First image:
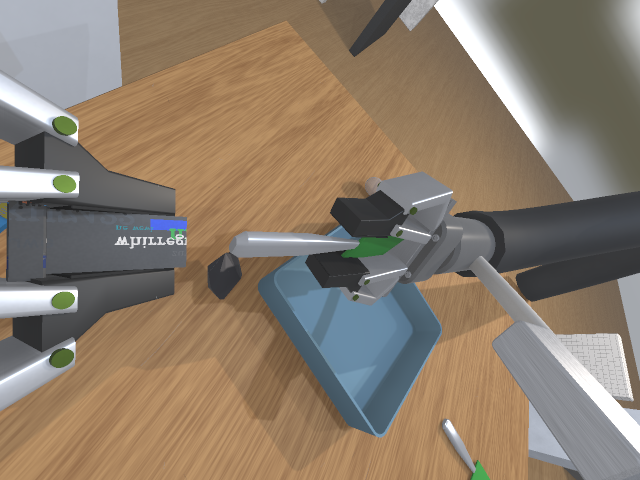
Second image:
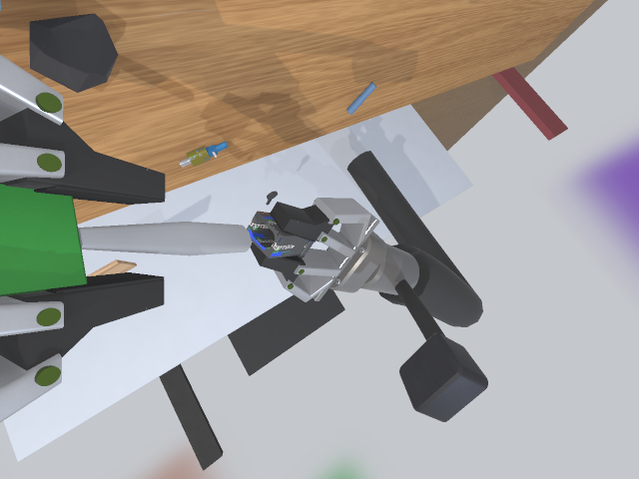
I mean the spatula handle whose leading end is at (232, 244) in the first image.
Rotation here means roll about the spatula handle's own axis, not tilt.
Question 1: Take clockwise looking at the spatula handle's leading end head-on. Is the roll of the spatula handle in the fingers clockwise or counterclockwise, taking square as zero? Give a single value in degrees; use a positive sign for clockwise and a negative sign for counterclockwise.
+20

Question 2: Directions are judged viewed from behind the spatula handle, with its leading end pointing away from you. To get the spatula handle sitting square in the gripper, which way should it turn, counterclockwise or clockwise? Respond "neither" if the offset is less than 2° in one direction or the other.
Clockwise

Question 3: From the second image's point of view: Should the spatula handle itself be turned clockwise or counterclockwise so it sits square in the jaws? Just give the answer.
Clockwise

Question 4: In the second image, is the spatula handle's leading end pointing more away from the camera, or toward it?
Away

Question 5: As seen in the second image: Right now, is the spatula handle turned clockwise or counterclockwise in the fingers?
Counterclockwise
